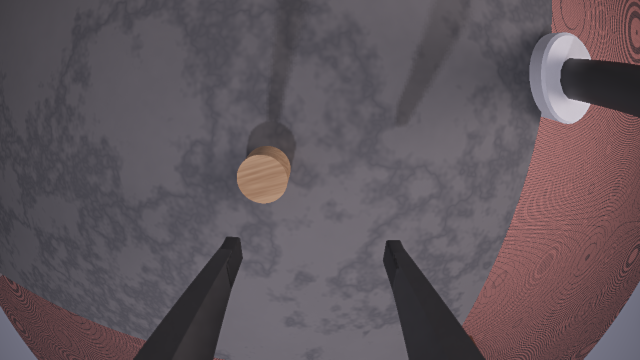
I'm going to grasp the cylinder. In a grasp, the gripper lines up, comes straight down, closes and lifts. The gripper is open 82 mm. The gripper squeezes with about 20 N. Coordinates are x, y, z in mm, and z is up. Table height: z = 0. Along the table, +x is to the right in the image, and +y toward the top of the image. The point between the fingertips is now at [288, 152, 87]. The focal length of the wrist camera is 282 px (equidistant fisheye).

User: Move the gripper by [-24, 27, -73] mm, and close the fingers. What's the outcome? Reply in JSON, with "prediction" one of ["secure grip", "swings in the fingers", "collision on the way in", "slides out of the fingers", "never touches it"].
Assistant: {"prediction": "secure grip"}

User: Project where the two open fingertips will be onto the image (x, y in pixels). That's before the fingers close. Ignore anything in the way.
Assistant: [230, 165] and [336, 166]

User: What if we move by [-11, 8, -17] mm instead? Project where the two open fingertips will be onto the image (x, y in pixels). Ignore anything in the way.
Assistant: [228, 221] and [361, 224]

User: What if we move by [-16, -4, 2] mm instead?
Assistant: [215, 255] and [356, 260]
